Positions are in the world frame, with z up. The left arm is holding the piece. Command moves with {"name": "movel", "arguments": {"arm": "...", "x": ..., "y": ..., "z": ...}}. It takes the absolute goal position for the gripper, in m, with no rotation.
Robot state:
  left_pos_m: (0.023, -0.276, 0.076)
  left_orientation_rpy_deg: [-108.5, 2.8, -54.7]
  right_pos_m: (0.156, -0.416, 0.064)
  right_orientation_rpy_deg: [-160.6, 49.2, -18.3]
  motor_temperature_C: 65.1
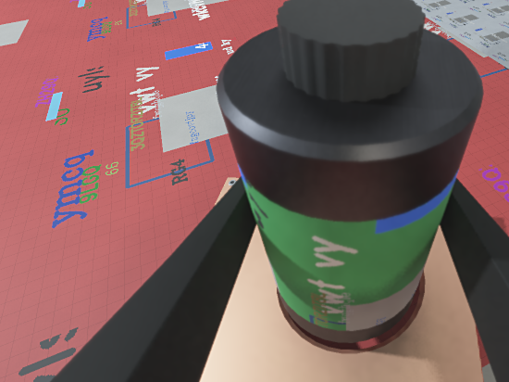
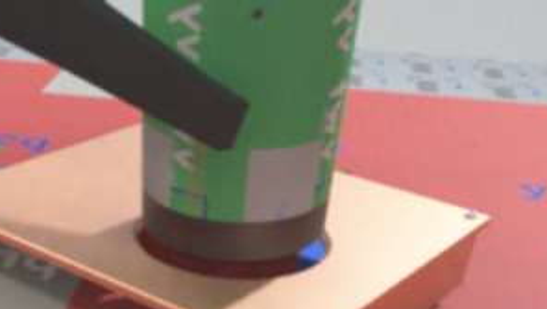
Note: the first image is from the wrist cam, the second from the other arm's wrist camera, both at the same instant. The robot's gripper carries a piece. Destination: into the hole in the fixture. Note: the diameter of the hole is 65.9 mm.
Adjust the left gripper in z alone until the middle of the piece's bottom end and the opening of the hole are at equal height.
{"name": "movel", "arguments": {"arm": "left", "x": 0.023, "y": -0.276, "z": 0.072}}
